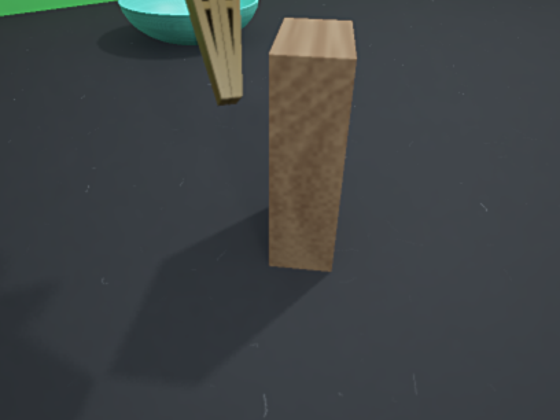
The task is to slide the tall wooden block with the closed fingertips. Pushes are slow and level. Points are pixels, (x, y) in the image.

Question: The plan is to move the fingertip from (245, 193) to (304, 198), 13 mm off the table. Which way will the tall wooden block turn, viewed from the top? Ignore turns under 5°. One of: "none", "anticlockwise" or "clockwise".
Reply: clockwise
